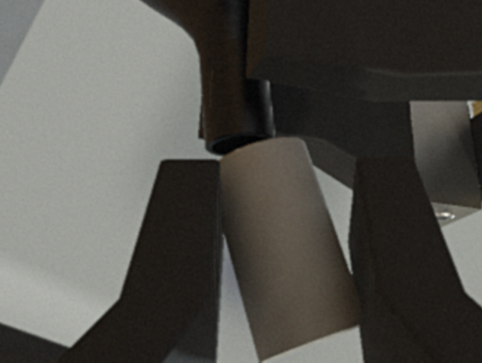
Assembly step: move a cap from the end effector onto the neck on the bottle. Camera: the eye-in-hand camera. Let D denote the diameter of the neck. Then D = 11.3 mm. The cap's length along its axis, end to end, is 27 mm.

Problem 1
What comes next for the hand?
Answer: Tilt the cap's tail end 11° to the left, pivoting on its leading end. Move the cap 2.3 mm to the left. Then slide it straight on.
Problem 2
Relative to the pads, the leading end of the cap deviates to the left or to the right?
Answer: Left
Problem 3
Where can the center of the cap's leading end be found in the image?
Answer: [256, 158]
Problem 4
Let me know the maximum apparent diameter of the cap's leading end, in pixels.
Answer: 102
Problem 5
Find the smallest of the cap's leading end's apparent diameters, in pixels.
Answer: 29
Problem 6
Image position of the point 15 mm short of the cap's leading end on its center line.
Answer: [286, 253]
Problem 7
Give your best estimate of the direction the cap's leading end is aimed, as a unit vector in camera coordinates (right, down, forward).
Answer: [-0.31, -0.83, 0.46]
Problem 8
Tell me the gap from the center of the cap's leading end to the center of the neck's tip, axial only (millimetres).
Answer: 2.2
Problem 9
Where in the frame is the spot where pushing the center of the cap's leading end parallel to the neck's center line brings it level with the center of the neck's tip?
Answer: [255, 144]
